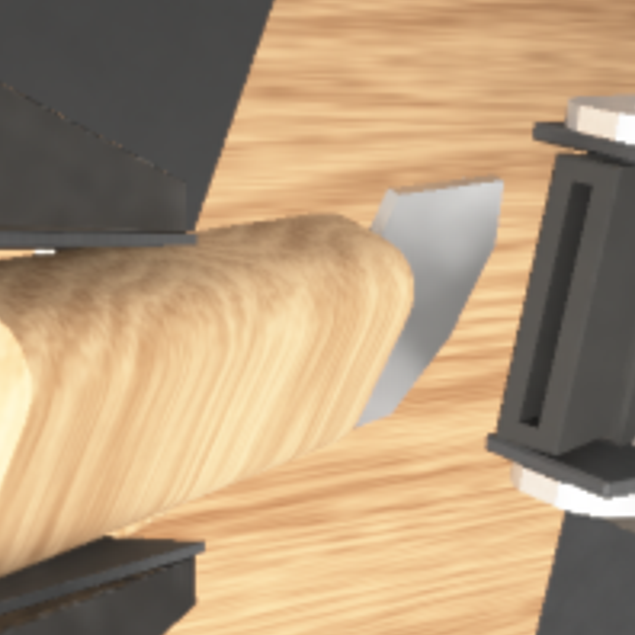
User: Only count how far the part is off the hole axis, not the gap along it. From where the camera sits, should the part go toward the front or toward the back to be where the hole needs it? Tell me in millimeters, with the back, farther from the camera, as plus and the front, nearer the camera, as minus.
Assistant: -2.4 mm
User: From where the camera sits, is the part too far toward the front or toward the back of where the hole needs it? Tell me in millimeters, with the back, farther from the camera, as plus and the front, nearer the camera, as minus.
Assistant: +2.4 mm
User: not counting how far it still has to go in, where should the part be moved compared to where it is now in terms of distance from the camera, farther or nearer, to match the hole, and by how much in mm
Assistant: nearer, 2.4 mm
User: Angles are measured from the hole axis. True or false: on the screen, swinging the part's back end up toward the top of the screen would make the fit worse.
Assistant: False
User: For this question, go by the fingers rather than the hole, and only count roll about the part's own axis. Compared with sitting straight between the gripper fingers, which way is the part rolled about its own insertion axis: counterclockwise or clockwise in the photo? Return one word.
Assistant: clockwise
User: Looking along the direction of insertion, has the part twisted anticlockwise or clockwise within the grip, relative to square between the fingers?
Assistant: clockwise
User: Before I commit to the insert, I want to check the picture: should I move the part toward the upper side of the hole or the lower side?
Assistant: Move it toward the lower side in the picture.
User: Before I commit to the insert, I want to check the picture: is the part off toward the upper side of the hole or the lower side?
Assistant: It's off toward the upper side in the picture.
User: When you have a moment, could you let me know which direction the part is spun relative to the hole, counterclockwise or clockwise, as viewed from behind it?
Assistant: Clockwise
